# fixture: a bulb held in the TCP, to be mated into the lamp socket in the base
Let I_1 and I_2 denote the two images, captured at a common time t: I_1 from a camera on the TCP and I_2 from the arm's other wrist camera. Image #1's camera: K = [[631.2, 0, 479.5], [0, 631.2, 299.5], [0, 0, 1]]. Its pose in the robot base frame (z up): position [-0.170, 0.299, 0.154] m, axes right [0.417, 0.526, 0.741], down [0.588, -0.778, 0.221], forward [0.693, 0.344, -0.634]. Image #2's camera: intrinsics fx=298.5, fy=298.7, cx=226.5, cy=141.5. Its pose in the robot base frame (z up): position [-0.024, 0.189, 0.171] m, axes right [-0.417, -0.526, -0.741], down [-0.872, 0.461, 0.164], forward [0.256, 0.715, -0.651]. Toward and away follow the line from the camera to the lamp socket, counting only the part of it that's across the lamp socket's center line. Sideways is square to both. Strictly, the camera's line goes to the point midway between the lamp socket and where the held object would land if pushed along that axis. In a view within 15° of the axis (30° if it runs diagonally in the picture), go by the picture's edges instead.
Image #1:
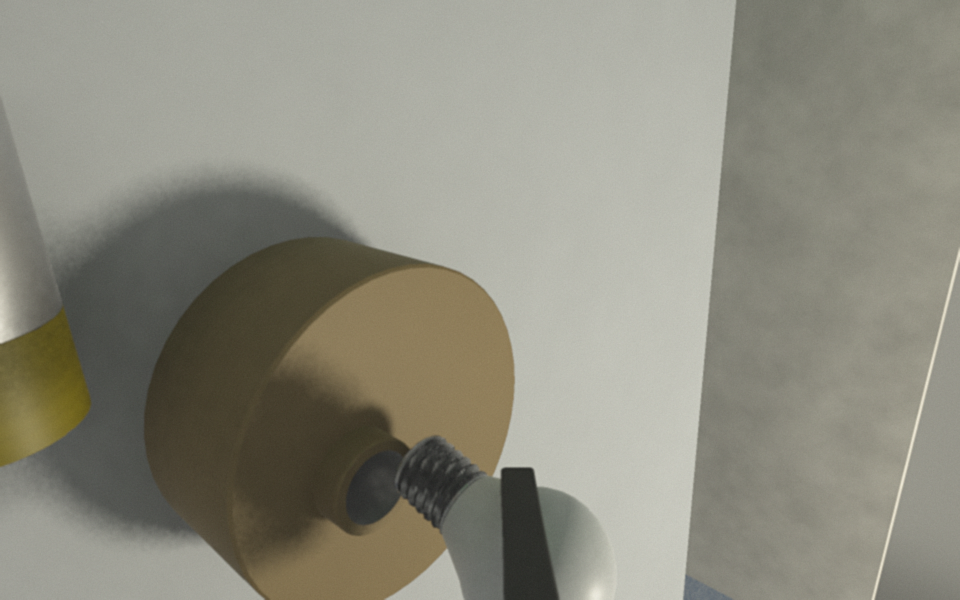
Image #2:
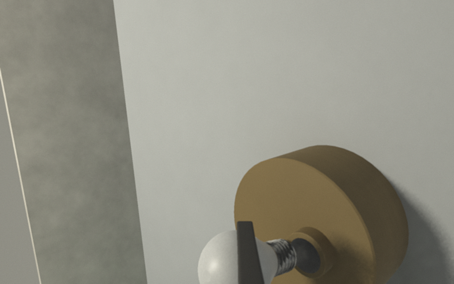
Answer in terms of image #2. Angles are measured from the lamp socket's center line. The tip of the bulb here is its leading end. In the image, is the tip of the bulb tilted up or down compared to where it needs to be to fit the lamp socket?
down
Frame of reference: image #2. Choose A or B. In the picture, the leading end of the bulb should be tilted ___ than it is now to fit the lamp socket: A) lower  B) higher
B
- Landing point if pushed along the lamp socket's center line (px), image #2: [287, 252]
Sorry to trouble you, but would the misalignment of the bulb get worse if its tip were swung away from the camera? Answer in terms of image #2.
Yes
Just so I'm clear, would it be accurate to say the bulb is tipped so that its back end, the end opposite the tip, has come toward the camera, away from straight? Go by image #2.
Yes
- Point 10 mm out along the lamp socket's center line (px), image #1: [406, 506]
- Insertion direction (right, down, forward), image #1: [-0.74, -0.22, 0.63]
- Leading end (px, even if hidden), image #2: [284, 255]
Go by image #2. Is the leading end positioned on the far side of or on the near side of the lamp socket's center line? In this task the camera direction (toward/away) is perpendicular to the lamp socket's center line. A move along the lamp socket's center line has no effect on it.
Far side
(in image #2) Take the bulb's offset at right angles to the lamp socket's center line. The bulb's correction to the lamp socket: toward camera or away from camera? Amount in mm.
Toward camera, 9 mm.
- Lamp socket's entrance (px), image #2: [304, 255]
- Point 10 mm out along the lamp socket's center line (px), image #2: [292, 264]
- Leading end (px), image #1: [418, 462]
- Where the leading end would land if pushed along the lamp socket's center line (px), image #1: [409, 457]
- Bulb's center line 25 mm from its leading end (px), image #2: [252, 263]
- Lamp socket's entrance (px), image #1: [377, 487]
